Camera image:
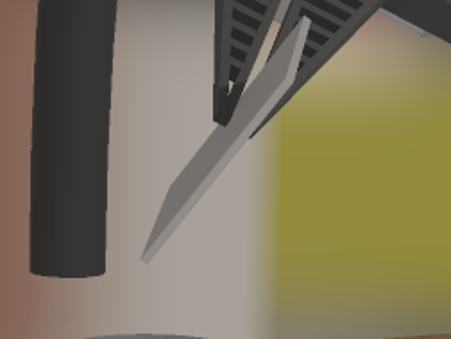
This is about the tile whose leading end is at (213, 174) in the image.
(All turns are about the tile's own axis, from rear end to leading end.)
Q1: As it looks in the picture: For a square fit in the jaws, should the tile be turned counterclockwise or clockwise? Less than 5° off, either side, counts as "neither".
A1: counterclockwise
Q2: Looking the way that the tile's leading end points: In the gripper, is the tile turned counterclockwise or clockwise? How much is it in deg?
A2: 10° counterclockwise
